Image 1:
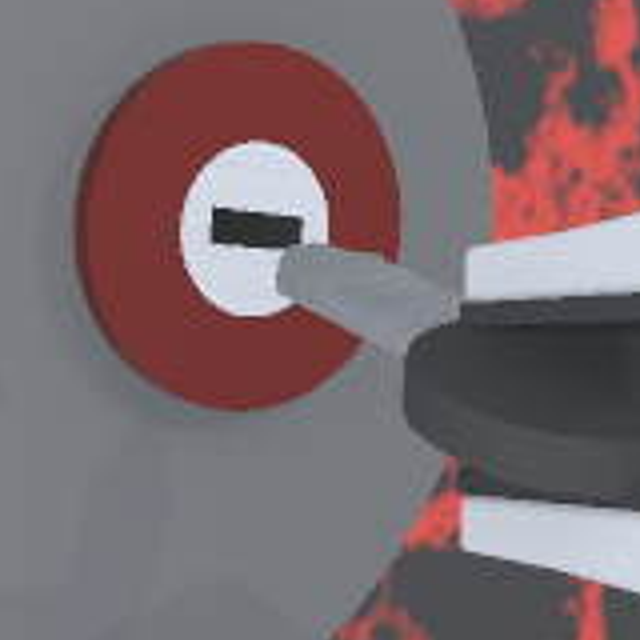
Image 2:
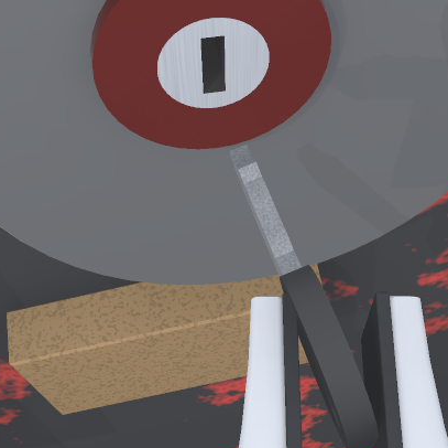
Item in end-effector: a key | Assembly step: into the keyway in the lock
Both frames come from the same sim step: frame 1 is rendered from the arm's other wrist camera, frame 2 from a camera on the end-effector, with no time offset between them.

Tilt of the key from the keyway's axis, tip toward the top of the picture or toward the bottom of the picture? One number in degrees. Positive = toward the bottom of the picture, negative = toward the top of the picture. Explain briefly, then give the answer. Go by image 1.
Tip at (302, 258)
30 mm back along its center line: (584, 392)
If it were straight, that would be at (599, 308)
The difference has a component of 86.6 px toward the bottom of the picture
At about 17.18 px/mm, that's 86.6 / 17.18 = 5.0 mm
Its tail end leans asin(5.0 / 30) = 10° that way, so its tip points toward the top of the picture
Final answer: -10
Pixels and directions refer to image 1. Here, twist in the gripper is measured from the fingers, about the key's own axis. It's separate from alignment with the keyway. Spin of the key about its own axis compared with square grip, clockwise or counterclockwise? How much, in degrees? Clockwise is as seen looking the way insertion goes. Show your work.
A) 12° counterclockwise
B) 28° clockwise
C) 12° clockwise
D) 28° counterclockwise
Across its tip, its midline runs from (301, 273) to (303, 243)
Square in the fingers, that would run from (299, 273) to (305, 243)
So it's rolled about 12° counterclockwise
Final answer: A
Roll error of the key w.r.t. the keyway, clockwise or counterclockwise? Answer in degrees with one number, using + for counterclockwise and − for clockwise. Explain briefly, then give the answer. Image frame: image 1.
Across its tip, its midline runs from (301, 273) to (303, 243)
Matched to the keyway, that would run from (299, 273) to (305, 243)
So it's rolled about 12° counterclockwise
Final answer: 12
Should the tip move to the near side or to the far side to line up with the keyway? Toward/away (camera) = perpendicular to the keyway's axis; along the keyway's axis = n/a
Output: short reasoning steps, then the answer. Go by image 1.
Image 1: tip at (302, 258), keyway at (257, 230)
Image 2: tip at (239, 154), keyway at (213, 65)
Let g be the gap along the axis, d the offset away from image 1's camera, and s the offset downward in image 1
s ≈ 1.6 mm
In image 1 it looks 3.5 mm out along the axis: 0.55 g + 0.83 d - 0.01 s = 3.5
In image 2 it looks 10.5 mm out along the axis: 0.7 g - 0.71 d + 0.12 s = 10.5
Solving: g = 11.4 mm, d = -3.3 mm
Final answer: far side
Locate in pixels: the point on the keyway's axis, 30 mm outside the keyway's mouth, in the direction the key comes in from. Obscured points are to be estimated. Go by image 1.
(509, 266)
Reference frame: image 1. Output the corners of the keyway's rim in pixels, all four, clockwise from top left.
(212, 206), (303, 217), (300, 252), (208, 243)
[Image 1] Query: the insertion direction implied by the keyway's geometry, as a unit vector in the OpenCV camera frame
[-0.65, -0.15, 0.75]
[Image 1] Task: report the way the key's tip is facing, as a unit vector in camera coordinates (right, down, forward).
[-0.62, -0.31, 0.72]
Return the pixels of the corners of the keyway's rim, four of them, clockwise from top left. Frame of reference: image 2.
(200, 38), (224, 35), (225, 90), (203, 93)
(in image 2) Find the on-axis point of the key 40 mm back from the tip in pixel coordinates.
(363, 442)
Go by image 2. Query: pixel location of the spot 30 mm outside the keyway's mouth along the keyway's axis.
(253, 267)
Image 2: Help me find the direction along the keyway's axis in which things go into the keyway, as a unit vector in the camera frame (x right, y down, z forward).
[-0.16, -0.91, 0.39]
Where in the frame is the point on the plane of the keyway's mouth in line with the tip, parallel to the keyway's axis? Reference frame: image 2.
(225, 84)
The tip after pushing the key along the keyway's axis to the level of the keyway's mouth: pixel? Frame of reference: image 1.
(220, 245)
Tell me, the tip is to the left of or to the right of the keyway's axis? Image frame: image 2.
right
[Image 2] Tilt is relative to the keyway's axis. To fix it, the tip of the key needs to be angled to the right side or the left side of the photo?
It needs to be angled to the right side.
